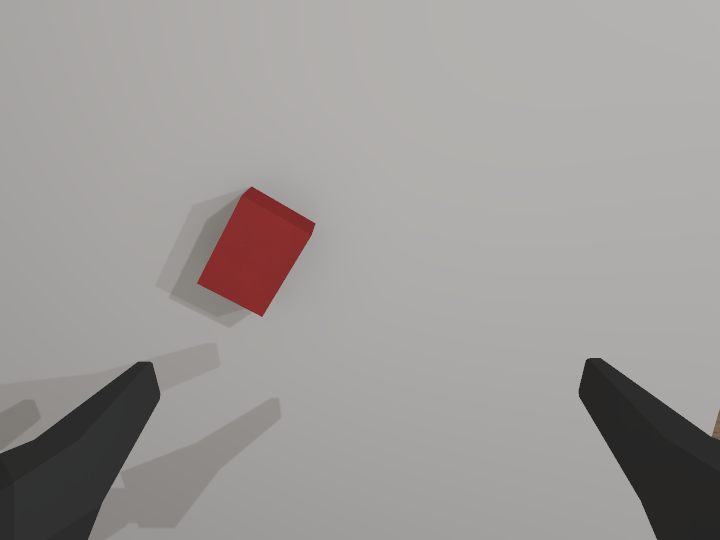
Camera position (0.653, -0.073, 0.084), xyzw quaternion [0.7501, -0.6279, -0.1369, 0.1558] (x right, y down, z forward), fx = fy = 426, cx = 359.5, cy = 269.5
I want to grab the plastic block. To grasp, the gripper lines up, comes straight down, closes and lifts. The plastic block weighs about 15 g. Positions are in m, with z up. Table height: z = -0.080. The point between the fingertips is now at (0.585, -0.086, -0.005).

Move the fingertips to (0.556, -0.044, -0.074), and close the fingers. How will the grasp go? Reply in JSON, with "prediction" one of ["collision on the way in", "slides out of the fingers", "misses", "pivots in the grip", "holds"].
{"prediction": "slides out of the fingers"}

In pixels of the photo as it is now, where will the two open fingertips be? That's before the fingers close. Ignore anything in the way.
(130, 315) and (387, 313)

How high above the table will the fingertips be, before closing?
0.006 m
